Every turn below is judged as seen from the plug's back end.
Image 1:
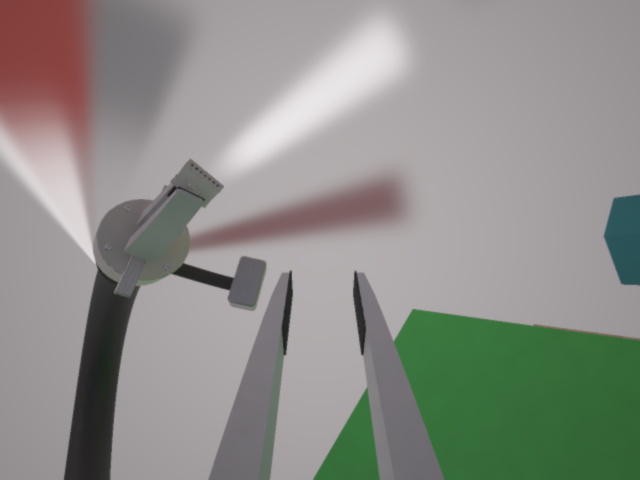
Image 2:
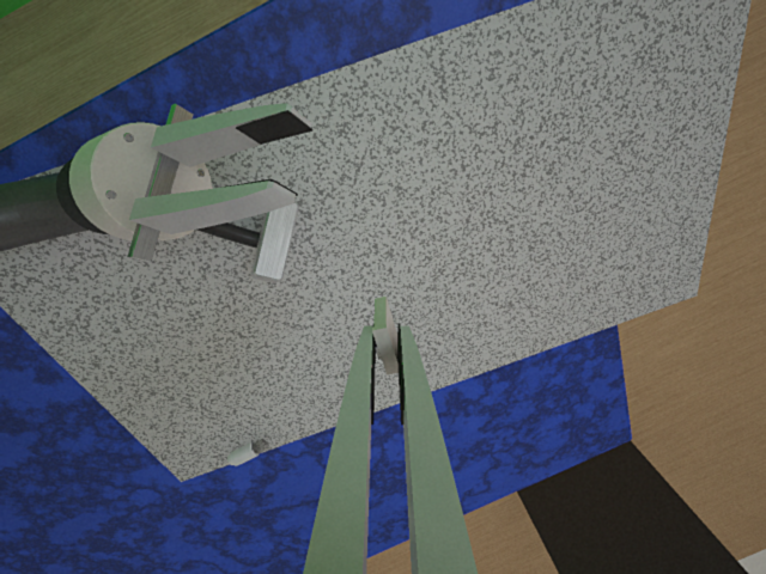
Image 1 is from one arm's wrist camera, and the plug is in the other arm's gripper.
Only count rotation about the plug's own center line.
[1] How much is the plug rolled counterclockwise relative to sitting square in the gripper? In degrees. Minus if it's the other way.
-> 14
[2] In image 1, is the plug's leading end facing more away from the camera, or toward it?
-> toward
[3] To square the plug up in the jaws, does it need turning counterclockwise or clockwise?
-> clockwise
